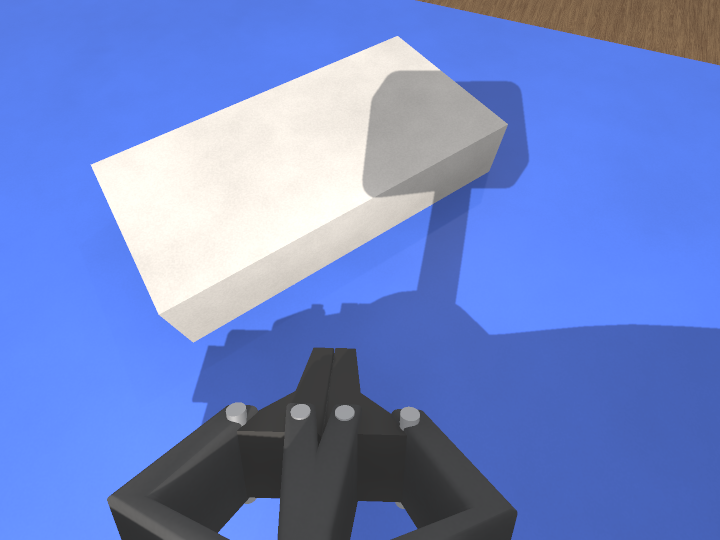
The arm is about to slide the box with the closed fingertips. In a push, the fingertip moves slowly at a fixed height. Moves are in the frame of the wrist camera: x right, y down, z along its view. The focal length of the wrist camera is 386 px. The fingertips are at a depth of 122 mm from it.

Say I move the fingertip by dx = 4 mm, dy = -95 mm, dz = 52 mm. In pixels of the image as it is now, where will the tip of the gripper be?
(351, 135)

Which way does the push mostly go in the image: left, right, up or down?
up

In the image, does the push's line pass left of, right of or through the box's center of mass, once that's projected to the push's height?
Right of it

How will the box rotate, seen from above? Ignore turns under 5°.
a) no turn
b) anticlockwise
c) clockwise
b
